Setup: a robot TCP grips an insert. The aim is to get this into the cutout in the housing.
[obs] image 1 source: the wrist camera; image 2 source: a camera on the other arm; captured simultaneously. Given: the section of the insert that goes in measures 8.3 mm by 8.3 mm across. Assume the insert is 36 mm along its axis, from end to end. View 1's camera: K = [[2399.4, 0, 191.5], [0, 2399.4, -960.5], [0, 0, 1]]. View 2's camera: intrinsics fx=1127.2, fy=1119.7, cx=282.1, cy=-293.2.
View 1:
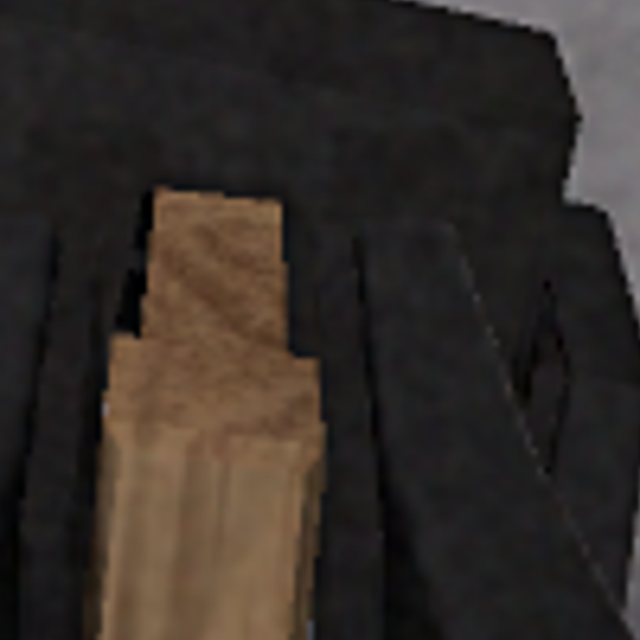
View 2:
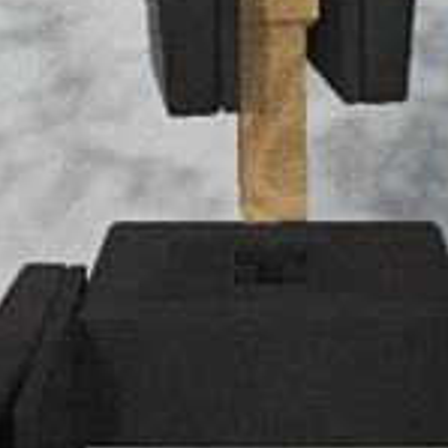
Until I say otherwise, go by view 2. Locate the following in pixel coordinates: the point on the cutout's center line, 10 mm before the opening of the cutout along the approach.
(270, 185)
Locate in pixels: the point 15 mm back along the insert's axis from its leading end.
(270, 92)
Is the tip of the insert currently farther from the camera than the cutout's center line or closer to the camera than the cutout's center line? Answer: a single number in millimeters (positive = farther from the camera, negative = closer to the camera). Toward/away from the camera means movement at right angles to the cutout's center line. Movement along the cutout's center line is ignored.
3.8
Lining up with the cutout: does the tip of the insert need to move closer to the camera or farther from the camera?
closer
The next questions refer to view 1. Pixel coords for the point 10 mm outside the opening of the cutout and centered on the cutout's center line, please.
(194, 353)
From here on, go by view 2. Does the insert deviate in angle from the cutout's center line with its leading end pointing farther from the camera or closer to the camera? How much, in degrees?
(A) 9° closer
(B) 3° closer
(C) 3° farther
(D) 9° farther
B
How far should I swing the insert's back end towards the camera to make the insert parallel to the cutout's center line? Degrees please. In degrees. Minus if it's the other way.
3
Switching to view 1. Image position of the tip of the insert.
(212, 258)
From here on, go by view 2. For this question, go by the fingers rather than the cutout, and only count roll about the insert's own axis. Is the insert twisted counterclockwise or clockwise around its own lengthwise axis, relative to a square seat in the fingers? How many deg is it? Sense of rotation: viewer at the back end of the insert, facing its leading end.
6° clockwise
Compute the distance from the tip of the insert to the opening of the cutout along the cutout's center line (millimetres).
5.3
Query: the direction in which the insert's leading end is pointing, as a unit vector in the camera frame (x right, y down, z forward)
[0.02, 0.99, -0.11]
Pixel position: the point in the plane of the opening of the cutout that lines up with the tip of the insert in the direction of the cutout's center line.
(272, 253)
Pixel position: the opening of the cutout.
(270, 266)
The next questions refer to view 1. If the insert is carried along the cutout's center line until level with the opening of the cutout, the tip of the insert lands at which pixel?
(212, 220)
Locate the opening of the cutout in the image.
(196, 274)
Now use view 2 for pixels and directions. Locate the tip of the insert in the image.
(272, 211)
